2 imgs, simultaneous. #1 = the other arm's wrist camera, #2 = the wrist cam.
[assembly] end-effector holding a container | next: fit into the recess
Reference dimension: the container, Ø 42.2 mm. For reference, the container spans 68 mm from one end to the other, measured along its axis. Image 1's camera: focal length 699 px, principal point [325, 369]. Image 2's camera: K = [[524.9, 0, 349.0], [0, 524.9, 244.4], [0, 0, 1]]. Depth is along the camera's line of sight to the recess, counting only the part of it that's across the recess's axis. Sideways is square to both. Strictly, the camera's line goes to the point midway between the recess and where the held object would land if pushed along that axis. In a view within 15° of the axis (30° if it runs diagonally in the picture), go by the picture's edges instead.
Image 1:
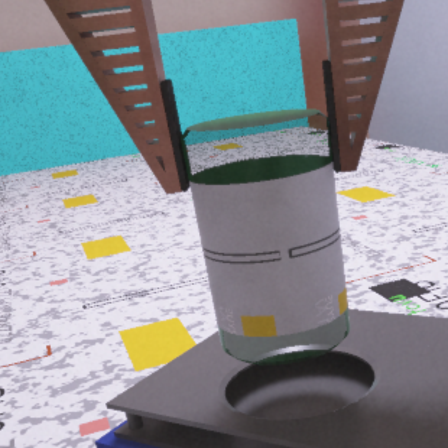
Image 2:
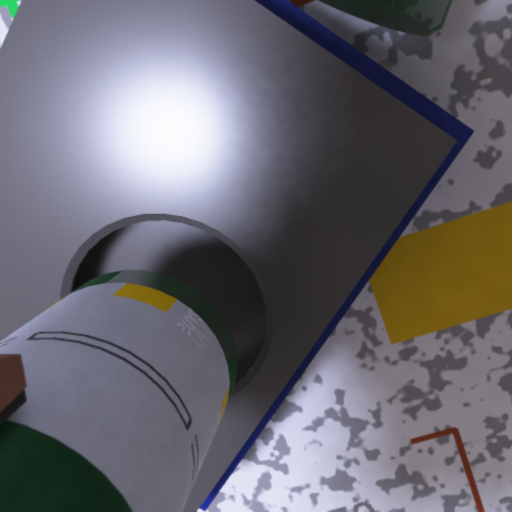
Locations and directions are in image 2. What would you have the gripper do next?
It's lined up and straight, so slide it straight in.
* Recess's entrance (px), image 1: [299, 378]
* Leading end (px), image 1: [286, 339]
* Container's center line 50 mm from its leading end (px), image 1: [263, 184]
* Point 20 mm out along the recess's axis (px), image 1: [291, 323]
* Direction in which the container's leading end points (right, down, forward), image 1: [0.11, 0.89, 0.43]
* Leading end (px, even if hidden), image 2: [148, 353]
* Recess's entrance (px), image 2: [166, 318]
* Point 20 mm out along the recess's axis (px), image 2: [135, 354]
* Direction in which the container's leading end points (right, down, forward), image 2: [0.02, -0.28, 0.96]
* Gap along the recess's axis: 15.1 mm
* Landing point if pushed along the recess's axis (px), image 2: [170, 326]
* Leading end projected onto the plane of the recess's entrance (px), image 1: [292, 380]
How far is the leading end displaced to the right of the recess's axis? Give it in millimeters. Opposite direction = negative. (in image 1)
-2.3
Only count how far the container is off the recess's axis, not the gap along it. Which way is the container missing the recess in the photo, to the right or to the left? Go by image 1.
It's missing it to the left.
